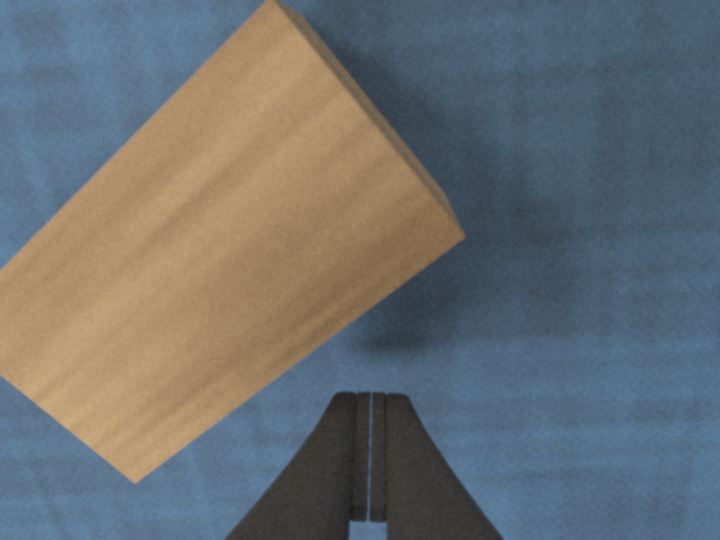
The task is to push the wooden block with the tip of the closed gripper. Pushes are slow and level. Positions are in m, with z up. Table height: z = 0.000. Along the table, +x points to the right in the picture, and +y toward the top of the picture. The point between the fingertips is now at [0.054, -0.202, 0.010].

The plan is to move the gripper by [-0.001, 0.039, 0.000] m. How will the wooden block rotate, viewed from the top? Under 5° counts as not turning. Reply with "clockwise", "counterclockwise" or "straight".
counterclockwise

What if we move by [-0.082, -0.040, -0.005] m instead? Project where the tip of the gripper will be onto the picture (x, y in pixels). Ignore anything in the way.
[7, 529]

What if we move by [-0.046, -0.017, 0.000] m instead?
[140, 464]

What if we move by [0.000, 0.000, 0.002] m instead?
[371, 404]
